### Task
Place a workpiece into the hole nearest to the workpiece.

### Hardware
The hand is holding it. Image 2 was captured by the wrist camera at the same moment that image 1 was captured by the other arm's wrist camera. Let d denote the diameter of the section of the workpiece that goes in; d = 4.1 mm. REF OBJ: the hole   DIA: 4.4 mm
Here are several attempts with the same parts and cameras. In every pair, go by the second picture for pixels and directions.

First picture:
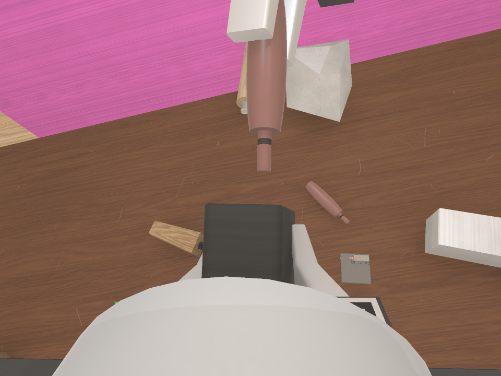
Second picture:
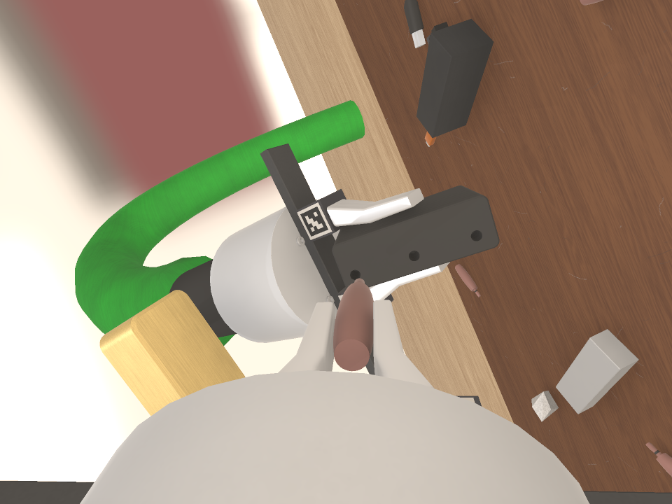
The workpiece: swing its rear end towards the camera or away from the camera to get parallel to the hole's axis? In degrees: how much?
0 deg
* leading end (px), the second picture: (359, 283)
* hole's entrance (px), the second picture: (355, 274)

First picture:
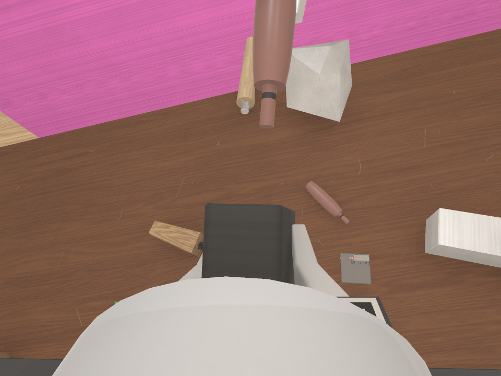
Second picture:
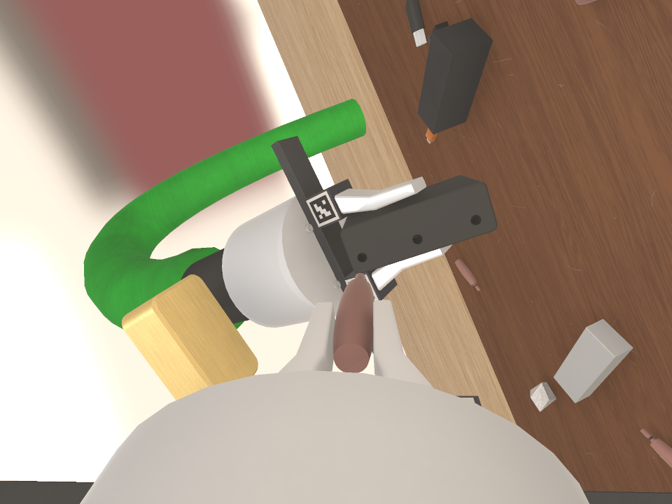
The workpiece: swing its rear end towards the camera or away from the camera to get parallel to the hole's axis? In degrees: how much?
3 deg towards
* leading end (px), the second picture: (360, 277)
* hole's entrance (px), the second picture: (362, 257)

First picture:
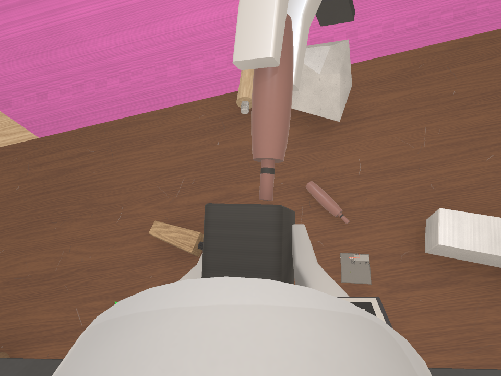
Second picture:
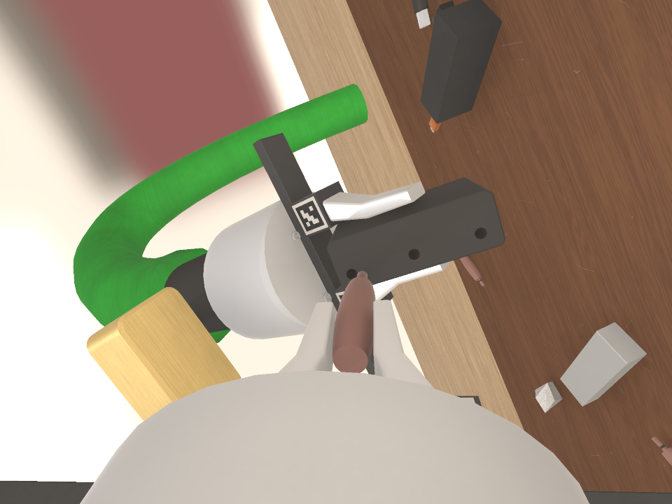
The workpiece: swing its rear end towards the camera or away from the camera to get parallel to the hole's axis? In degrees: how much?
3 deg towards
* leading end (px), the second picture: (362, 275)
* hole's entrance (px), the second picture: (351, 274)

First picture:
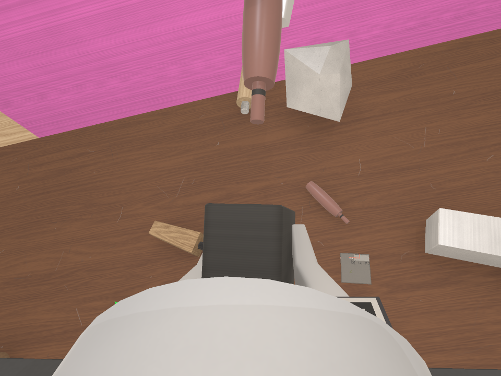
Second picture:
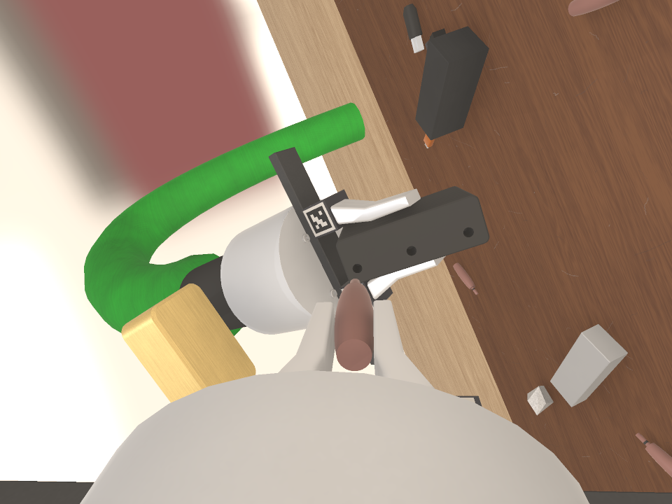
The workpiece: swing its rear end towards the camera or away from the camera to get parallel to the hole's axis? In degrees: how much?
0 deg
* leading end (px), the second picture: (355, 283)
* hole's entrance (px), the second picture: (357, 268)

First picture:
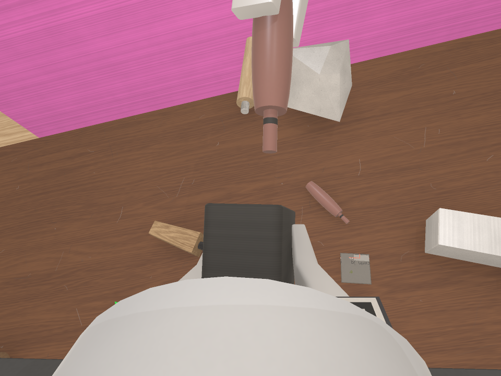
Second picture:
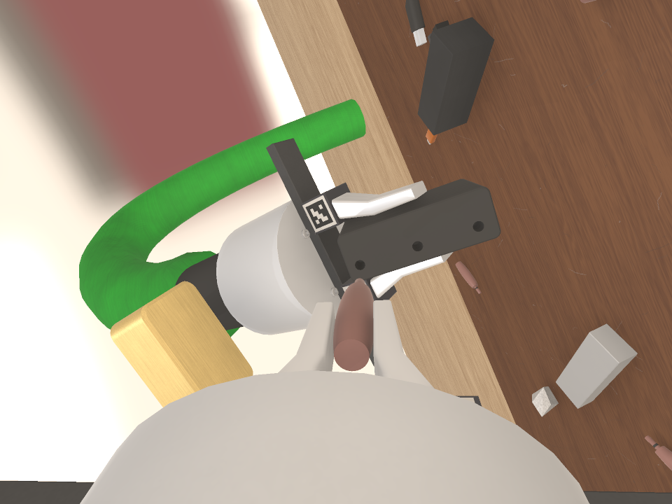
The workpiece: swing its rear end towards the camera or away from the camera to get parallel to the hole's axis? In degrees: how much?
0 deg
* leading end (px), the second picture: (359, 283)
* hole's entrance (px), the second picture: (360, 265)
